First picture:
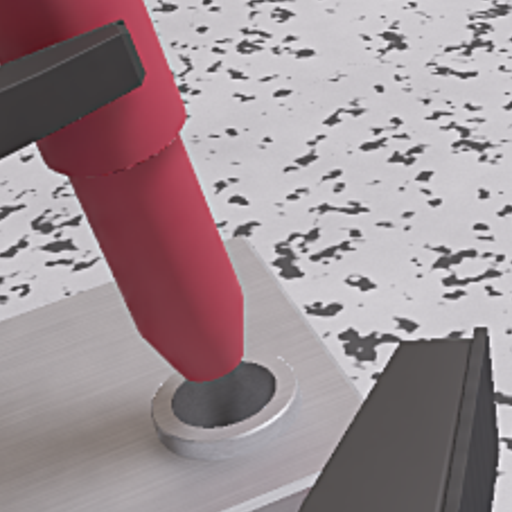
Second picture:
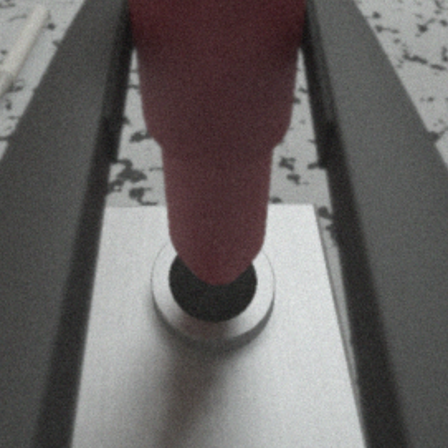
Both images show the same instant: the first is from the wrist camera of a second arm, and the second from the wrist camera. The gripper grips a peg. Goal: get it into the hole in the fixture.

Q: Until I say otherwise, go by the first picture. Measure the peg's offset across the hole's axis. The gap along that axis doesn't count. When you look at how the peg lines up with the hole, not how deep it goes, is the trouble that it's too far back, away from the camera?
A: No

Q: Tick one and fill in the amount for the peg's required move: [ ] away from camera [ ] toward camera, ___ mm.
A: Away from camera, 1.0 mm

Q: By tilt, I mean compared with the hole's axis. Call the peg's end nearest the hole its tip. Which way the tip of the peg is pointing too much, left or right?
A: It points too much to the right.

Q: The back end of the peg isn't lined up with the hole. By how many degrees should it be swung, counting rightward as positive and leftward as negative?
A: +5°

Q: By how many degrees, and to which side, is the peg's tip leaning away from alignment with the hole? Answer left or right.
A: 5 degrees, right
